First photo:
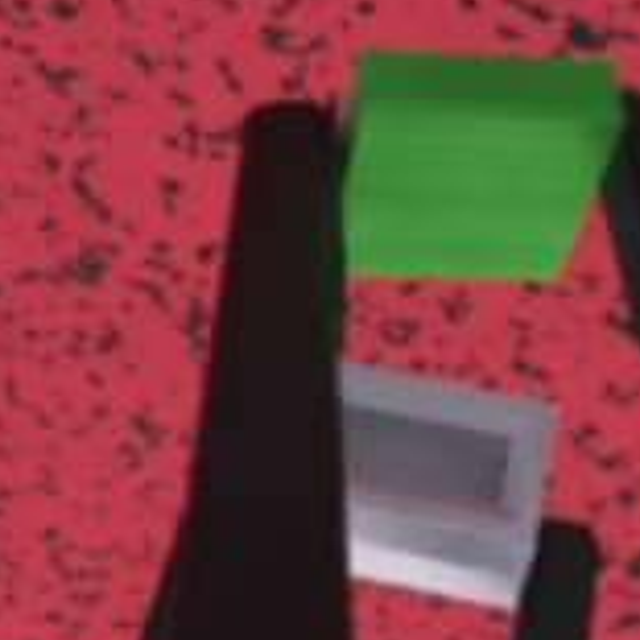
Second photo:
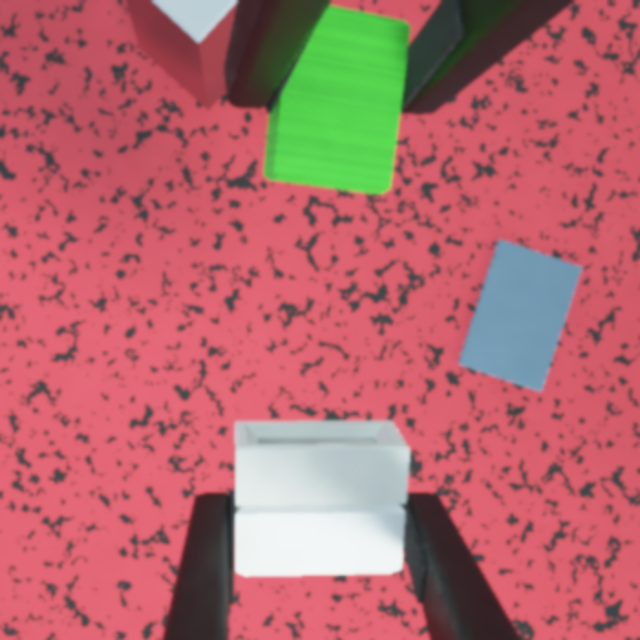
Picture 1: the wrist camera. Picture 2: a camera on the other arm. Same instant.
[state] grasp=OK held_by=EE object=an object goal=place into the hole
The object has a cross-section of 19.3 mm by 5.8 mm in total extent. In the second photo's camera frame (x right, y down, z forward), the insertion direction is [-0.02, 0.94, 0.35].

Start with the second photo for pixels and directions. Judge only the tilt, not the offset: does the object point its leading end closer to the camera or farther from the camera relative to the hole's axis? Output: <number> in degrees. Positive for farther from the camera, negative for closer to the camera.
-6.2
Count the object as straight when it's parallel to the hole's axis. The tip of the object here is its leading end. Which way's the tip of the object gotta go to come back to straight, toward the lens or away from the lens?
Away
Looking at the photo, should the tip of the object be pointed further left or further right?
It should be pointed further right.
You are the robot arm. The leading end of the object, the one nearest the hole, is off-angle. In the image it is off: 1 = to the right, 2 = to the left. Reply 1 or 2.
2
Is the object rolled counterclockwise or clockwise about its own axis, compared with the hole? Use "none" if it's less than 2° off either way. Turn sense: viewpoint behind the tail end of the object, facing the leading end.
Counterclockwise
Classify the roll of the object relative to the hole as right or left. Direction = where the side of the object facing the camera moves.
Right
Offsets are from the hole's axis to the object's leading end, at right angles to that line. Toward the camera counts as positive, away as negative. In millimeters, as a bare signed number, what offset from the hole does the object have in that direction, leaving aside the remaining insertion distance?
-2
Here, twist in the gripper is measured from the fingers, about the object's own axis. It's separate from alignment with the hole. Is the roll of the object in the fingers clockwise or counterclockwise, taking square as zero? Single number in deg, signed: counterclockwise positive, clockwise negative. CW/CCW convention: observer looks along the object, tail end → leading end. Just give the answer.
+0.2
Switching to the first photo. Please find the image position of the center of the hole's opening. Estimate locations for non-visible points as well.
[407, 443]
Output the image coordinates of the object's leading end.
[436, 250]
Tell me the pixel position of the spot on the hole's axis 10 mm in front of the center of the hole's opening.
[411, 406]
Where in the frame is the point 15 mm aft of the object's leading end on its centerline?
[468, 153]
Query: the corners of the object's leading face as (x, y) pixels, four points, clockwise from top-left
[330, 225], [537, 232], [542, 276], [331, 269]
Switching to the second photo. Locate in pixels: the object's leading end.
[326, 186]
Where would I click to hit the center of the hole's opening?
[318, 433]
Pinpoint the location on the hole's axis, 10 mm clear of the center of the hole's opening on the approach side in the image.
[320, 376]
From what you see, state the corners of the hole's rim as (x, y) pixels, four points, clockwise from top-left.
[257, 427], [374, 426], [382, 439], [259, 440]
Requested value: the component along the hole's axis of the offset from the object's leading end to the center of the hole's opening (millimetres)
40
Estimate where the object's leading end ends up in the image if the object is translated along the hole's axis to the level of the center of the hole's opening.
[318, 429]
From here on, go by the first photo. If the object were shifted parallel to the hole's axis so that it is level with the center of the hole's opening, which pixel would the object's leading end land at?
[413, 423]
